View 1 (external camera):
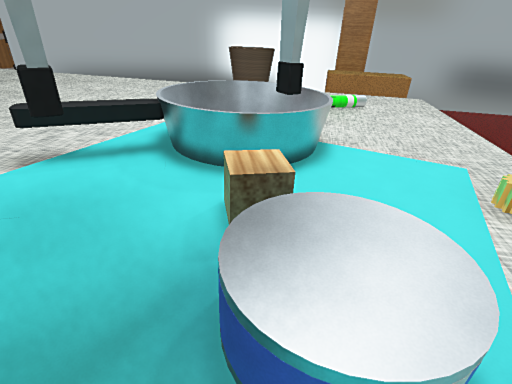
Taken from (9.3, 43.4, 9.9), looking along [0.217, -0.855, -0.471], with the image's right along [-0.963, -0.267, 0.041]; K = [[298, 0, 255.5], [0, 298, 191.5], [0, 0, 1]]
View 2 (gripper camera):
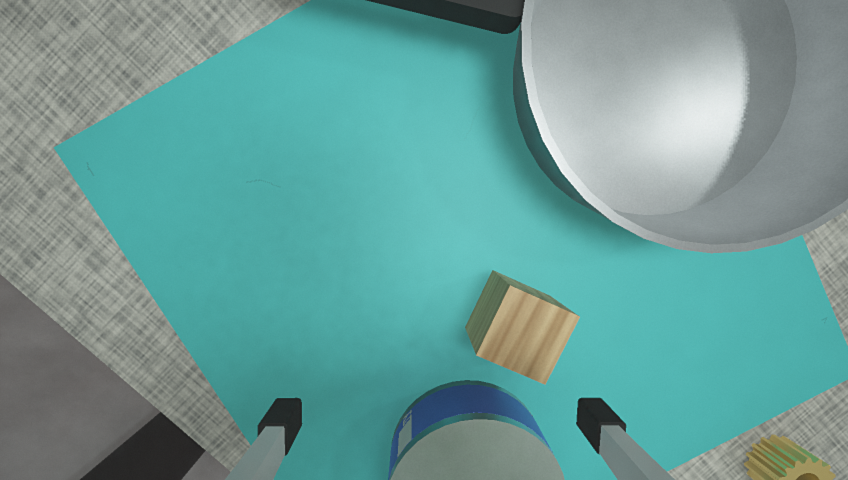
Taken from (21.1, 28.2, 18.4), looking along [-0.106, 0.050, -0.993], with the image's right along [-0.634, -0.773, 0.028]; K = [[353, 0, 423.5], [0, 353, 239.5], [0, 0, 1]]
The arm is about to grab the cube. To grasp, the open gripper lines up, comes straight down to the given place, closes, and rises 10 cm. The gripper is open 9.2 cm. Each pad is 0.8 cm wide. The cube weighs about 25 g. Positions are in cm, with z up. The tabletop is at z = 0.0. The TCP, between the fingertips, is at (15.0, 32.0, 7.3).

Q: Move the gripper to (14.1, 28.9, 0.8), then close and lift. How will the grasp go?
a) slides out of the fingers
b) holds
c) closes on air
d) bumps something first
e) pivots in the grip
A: b
